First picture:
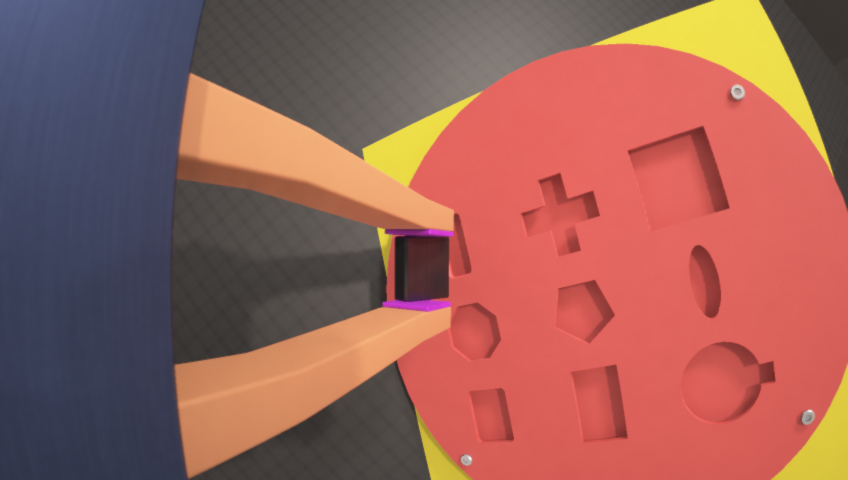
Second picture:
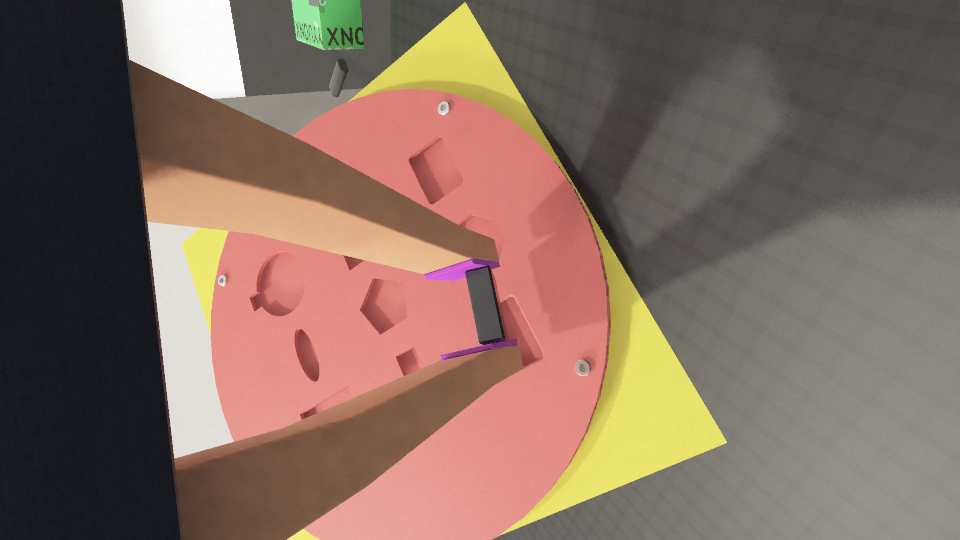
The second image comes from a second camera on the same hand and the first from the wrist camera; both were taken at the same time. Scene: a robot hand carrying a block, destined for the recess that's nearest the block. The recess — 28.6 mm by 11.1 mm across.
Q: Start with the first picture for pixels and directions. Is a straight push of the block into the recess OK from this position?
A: No. Tilt the block's back end 18° toward the viewer, pivoting on its leading end. Roll it 15° anticlockwise, as seen from its back end. Move the block 9.3 mm toward the top of the picture and 2.9 mm away from the viewer. Then push it straight in.
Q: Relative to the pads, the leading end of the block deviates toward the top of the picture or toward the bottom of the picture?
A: Up
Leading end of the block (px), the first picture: [443, 266]
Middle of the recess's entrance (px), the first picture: [454, 245]
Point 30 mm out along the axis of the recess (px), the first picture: [418, 245]
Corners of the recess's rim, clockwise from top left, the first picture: [438, 220], [457, 213], [471, 272], [450, 277]
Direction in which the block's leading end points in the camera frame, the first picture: [0.79, 0.00, 0.62]
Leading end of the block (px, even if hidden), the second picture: [490, 311]
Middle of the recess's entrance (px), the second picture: [516, 331]
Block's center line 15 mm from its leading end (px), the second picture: [486, 306]
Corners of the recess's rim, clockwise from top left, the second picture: [490, 307], [512, 294], [543, 356], [521, 368]
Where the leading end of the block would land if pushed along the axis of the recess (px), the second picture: [504, 311]
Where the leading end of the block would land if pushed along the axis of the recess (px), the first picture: [460, 265]
